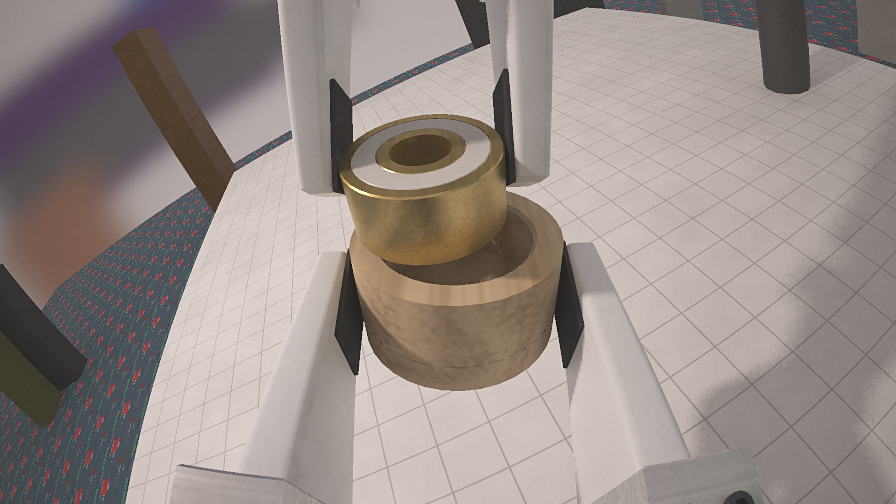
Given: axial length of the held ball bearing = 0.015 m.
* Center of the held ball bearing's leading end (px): [430, 212]
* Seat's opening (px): [456, 233]
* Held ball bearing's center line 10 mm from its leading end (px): [423, 171]
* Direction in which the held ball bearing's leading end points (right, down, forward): [0.10, 0.74, 0.67]
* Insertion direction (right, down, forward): [0.04, 0.82, 0.58]
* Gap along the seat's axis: 4.3 mm
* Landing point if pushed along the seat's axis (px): [431, 229]
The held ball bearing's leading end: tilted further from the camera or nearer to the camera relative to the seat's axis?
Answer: Further
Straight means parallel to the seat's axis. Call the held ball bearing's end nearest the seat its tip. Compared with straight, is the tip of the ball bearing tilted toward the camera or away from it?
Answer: The tip is tilted 7° away from the camera.
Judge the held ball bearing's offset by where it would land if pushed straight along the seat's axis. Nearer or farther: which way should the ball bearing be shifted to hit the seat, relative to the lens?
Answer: Nearer
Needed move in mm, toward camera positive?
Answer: 2.0 mm
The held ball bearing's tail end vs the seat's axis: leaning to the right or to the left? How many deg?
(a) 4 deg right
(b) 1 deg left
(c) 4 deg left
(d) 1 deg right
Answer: c
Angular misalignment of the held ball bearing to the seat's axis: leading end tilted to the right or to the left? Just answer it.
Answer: Right
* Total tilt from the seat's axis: 8 deg
